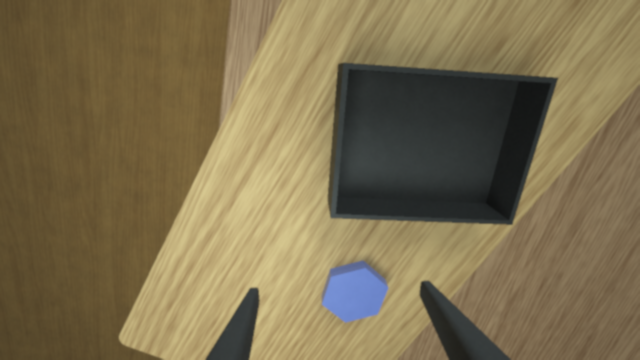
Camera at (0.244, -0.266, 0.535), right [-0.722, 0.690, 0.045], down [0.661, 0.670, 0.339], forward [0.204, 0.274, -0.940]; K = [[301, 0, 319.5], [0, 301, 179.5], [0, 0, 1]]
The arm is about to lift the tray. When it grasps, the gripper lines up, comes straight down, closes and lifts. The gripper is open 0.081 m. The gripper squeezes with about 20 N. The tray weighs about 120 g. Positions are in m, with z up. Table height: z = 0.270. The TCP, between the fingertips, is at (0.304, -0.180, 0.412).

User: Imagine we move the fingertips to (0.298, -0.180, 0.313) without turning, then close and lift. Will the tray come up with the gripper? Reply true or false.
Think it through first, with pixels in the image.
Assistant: Open fingertips: (282, 204) and (381, 201)
Their height above the table: 0.043 m
Way in: clear.
Between the pads: nothing. They close 0.003 m short of it.
Answer: false

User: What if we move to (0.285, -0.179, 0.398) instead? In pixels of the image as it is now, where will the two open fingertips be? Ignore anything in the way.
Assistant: (287, 255) and (438, 249)

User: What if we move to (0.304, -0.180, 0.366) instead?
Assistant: (269, 244) and (394, 240)

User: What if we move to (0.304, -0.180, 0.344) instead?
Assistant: (273, 228) and (386, 224)

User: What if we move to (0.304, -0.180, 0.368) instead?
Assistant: (269, 246) and (395, 242)

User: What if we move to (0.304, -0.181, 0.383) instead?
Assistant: (264, 258) and (401, 254)

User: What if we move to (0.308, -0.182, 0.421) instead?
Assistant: (248, 309) and (418, 302)

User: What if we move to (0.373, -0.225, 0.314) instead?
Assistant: (176, 227) and (277, 224)

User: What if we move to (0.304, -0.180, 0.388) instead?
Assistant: (265, 265) and (405, 260)
